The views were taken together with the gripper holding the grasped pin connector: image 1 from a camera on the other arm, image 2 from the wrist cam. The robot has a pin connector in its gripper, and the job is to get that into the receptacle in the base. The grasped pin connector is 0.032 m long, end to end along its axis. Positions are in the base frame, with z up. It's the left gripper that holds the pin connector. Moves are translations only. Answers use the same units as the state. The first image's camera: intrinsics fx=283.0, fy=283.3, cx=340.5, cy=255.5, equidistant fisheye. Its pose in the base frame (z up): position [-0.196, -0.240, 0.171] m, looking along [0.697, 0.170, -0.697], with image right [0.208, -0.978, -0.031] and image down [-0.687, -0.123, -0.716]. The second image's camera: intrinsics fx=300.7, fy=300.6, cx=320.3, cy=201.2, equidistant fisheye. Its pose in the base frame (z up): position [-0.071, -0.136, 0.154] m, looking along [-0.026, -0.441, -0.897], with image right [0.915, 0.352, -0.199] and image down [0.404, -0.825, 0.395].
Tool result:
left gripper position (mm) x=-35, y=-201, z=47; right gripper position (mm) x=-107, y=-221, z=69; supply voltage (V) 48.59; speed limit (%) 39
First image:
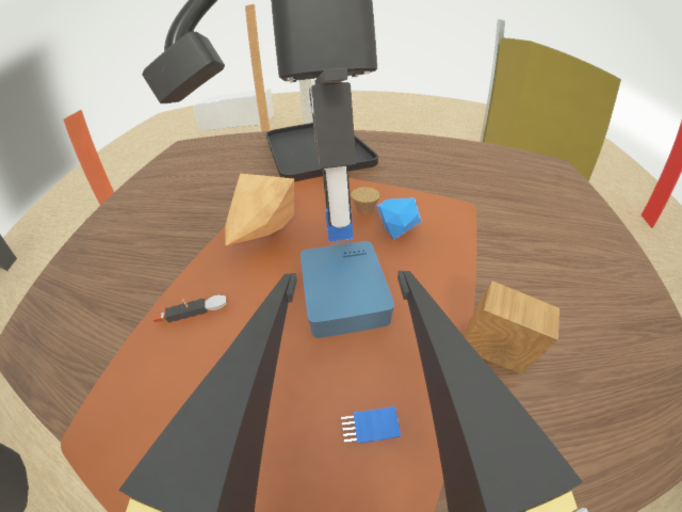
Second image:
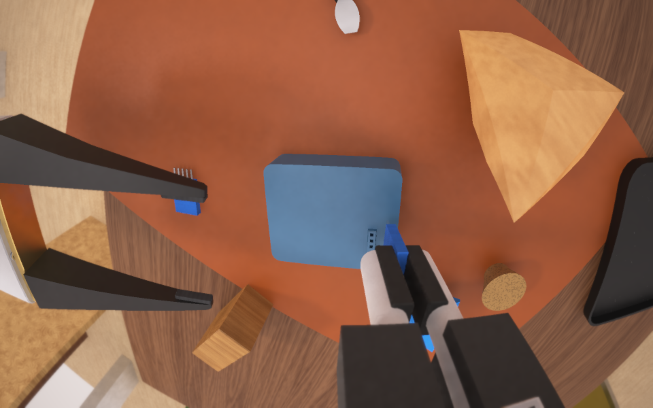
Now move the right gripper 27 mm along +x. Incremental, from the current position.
x=27, y=0, z=0
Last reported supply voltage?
48.59 V
